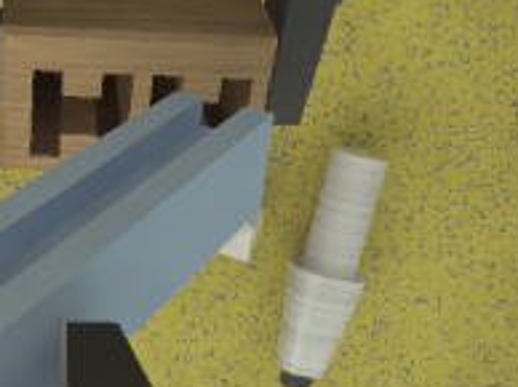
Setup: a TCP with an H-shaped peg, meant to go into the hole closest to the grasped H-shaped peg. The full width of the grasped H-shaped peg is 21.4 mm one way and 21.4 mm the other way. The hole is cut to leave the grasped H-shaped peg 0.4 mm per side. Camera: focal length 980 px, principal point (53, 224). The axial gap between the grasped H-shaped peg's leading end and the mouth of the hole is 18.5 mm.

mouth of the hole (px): (196, 120)
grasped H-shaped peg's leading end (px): (218, 150)
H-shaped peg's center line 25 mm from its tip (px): (165, 192)
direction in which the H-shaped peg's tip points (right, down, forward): [0.53, -0.37, 0.76]
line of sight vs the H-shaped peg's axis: 30°
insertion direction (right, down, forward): [0.00, -0.59, 0.81]
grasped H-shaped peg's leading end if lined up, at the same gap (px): (207, 165)
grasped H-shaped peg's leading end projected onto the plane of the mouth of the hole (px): (206, 106)
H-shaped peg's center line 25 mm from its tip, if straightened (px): (236, 221)
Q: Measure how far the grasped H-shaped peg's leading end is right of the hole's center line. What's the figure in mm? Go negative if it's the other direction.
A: 3.0
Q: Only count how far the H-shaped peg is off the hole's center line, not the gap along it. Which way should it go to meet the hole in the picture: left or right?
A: Left
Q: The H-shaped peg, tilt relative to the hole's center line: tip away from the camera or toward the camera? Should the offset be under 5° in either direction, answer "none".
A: away
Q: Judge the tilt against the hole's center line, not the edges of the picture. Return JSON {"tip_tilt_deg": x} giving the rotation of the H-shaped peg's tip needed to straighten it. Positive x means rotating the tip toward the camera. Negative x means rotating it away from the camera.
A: {"tip_tilt_deg": 20}
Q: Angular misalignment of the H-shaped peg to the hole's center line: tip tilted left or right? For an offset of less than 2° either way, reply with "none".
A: right
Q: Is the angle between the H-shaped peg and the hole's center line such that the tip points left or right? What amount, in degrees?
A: right, 27°
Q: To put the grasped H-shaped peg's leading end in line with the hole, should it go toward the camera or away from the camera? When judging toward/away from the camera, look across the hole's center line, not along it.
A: away
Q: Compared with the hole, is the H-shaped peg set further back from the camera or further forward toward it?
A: Further forward
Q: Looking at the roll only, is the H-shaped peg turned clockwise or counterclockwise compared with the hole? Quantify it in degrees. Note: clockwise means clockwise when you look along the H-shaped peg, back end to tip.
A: counterclockwise, 3°
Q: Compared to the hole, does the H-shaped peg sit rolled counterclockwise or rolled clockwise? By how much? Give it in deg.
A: counterclockwise, 3°
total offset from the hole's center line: 4.2 mm
